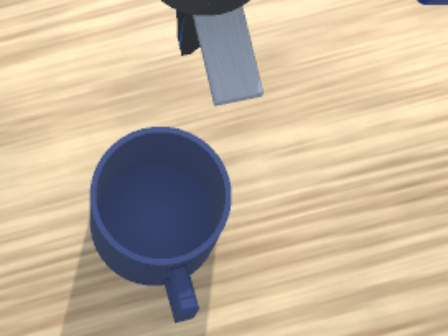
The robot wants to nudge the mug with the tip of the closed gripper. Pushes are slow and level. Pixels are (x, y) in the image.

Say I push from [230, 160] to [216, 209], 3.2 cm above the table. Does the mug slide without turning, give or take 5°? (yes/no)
no

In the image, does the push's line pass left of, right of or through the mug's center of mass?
Right of it

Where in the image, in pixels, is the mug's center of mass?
[159, 220]

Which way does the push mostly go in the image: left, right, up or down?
down
